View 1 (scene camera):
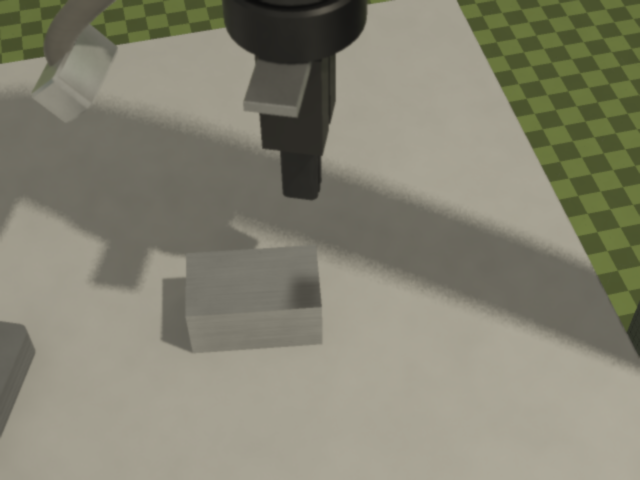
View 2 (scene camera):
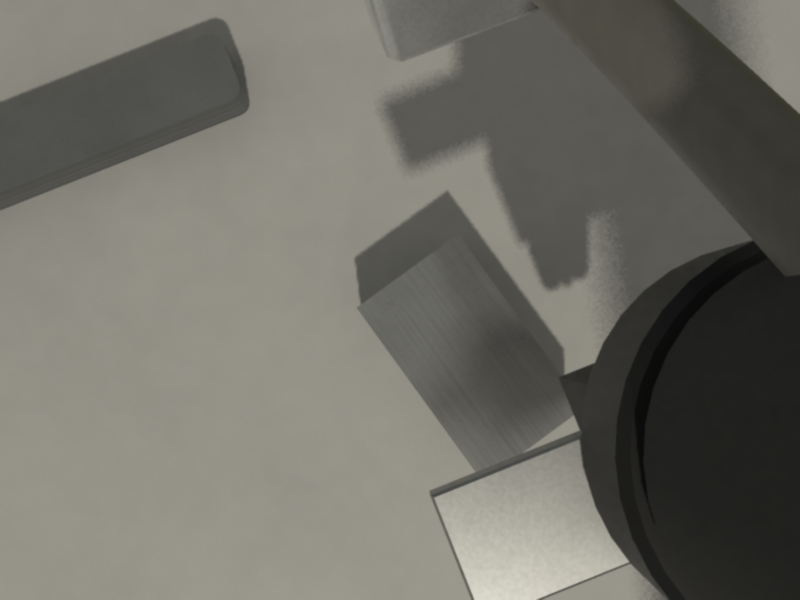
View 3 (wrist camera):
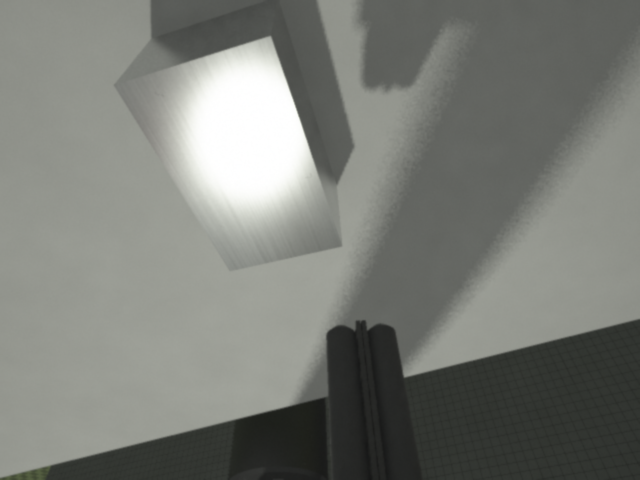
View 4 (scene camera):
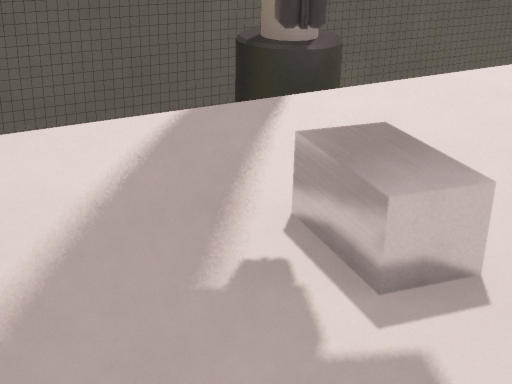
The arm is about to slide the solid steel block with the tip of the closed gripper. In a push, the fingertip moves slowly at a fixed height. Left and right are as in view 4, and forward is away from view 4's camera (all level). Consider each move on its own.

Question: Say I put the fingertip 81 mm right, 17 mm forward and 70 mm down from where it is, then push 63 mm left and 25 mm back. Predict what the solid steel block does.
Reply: It slides, and turns counterclockwise by about 45° (seen from above).

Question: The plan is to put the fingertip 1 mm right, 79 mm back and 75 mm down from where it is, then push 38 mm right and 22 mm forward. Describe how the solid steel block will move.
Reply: It slides, and turns counterclockwise by about 20° (seen from above).

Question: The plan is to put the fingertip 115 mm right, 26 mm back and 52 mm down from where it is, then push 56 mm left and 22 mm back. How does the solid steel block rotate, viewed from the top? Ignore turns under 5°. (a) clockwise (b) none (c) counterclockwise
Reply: a
